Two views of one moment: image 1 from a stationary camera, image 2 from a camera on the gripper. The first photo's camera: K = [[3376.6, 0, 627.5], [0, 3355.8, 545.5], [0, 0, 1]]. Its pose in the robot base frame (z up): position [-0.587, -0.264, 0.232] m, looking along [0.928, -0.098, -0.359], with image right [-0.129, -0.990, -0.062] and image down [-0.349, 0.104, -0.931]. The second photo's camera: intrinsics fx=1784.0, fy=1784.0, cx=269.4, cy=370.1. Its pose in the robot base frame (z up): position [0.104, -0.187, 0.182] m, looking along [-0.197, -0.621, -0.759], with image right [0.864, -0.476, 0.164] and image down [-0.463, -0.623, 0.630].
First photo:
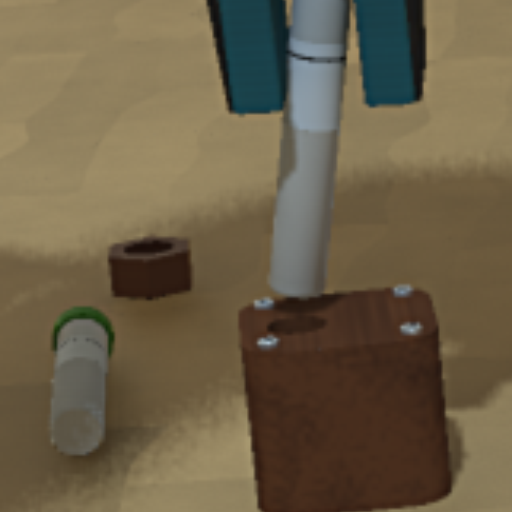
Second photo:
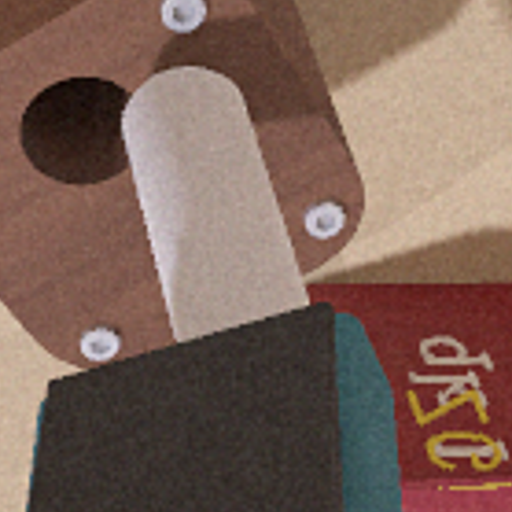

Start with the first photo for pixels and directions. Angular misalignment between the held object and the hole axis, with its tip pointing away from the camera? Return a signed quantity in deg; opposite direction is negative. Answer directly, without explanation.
+2
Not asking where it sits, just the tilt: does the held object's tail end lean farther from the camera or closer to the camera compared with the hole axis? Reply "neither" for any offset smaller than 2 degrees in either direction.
neither
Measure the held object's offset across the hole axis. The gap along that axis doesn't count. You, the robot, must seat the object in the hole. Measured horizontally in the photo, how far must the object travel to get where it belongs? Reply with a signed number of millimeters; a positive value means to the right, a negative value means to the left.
-0.7 mm
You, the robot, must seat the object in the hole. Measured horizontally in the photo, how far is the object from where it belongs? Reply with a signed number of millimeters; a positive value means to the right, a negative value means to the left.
+0.7 mm
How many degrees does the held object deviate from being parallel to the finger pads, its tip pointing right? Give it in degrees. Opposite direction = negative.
-10
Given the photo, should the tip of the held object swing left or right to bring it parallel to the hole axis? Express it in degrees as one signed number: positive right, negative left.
+10
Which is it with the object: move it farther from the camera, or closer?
Move it closer to the camera, 9.9 mm.
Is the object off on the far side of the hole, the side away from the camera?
Yes
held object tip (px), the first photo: x=296, y=289
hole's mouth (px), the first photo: x=297, y=325
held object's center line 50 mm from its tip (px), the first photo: x=317, y=50
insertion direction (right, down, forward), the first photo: [0.06, 0.93, 0.36]
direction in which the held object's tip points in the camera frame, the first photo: [-0.12, 0.92, 0.36]
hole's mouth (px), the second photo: x=83, y=131
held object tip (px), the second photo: x=181, y=111
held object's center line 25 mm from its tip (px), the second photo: x=238, y=304
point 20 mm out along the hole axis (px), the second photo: x=102, y=253
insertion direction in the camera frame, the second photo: [-0.16, -0.63, 0.76]
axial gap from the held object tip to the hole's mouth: 4.5 mm
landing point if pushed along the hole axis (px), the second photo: x=175, y=86
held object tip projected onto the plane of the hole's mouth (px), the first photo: x=299, y=310
